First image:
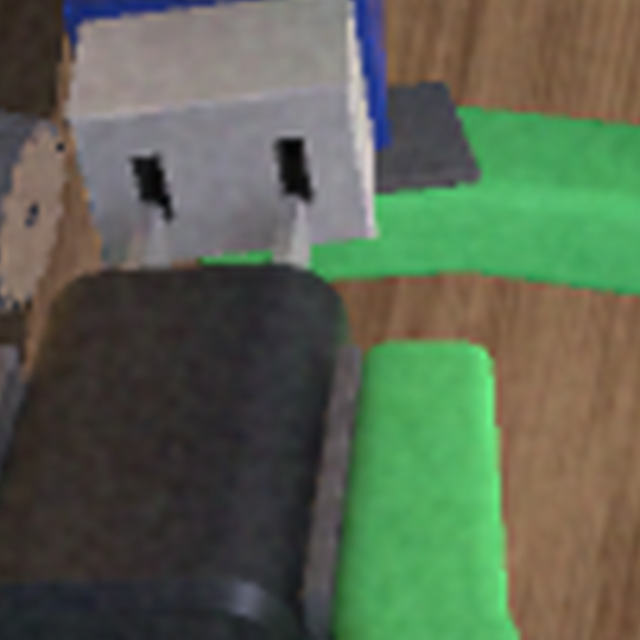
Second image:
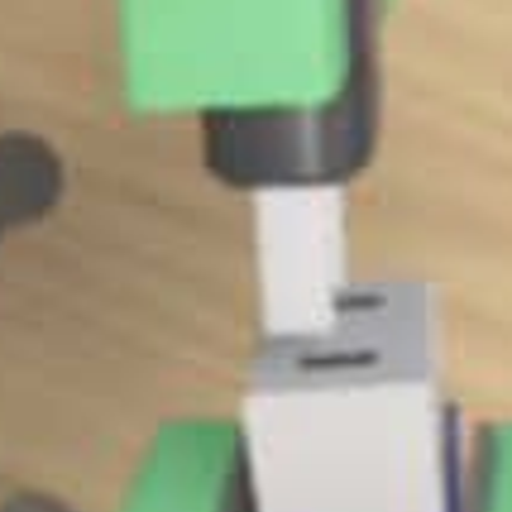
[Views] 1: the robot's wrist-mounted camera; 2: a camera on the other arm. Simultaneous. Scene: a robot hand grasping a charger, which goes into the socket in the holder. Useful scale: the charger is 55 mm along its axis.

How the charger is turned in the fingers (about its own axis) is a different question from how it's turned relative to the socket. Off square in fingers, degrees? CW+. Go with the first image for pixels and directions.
-3°
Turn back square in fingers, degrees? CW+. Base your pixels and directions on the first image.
+3°
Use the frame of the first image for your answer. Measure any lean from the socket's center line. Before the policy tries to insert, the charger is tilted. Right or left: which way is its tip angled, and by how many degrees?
Right, 6 degrees
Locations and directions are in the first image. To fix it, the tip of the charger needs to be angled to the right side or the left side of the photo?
It needs to be angled to the left side.
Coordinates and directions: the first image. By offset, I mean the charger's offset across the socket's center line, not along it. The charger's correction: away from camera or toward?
Toward the camera.
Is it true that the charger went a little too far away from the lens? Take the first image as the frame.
Yes
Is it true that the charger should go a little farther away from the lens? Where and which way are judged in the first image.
No
